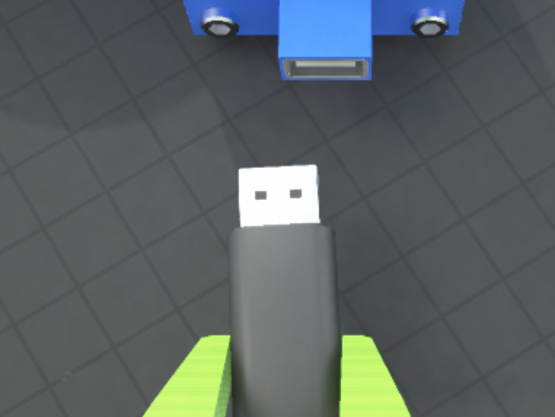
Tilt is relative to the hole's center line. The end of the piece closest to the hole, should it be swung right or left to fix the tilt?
It should be swung right.
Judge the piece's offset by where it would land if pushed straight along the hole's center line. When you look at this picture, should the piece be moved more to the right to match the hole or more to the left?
right
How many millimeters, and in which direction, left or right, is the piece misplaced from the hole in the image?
7.3 mm, left
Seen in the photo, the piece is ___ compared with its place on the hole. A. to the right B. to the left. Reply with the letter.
B
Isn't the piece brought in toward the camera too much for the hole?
Yes
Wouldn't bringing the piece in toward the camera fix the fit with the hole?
No
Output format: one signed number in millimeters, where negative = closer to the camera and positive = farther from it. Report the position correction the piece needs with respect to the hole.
2.6
